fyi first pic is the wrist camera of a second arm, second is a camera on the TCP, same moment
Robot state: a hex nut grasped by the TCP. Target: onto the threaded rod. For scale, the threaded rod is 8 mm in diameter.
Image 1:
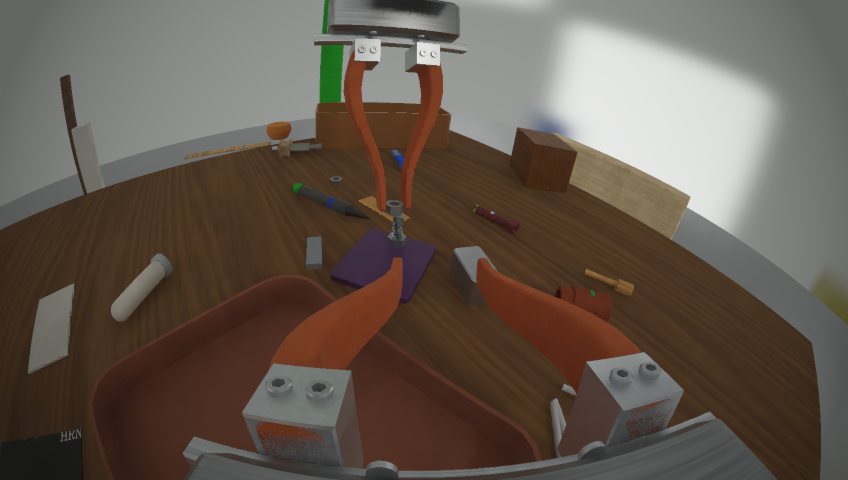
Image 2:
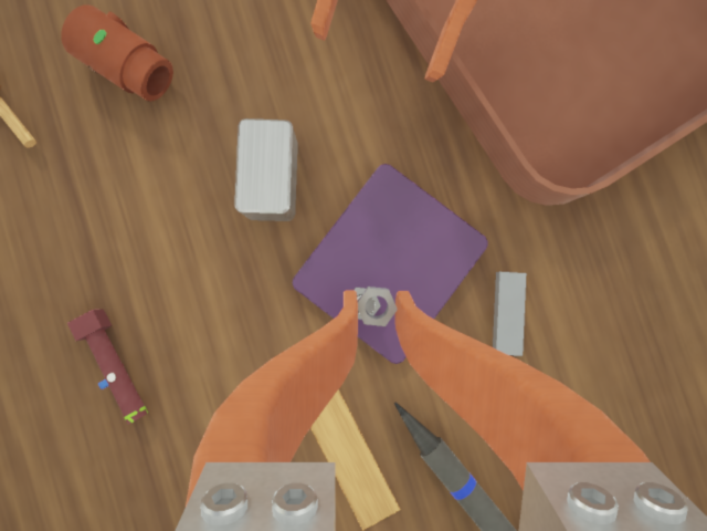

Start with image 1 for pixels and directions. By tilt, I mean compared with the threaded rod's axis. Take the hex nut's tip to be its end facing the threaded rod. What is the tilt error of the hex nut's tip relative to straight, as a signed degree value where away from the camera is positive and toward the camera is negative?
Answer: -6°
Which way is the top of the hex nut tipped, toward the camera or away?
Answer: away
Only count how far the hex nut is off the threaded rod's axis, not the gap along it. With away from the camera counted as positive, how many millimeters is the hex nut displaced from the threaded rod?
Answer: -1.3 mm
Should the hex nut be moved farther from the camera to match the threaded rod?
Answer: Yes
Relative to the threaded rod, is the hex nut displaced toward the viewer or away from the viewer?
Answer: Toward the viewer
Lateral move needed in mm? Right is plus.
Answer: 3.6 mm
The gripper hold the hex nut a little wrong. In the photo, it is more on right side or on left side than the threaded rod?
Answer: Left side
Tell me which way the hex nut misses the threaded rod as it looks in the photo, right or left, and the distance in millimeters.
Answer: Left, 3.6 millimeters
